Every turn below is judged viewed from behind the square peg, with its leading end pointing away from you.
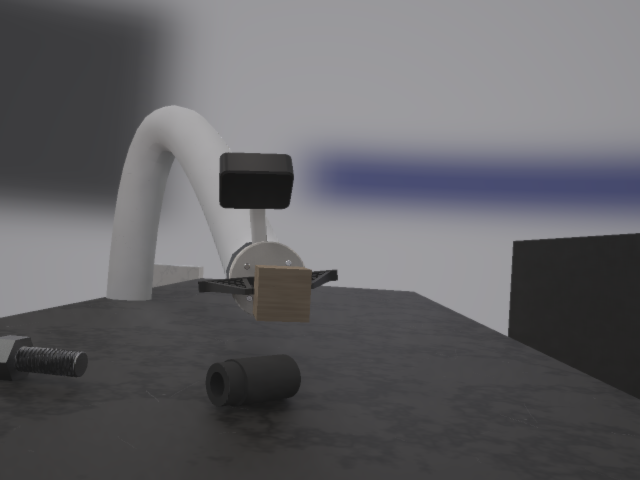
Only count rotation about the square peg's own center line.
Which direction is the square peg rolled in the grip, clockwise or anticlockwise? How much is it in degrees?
Anticlockwise, 7°
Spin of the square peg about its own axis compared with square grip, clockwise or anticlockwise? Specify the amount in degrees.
Anticlockwise, 7°
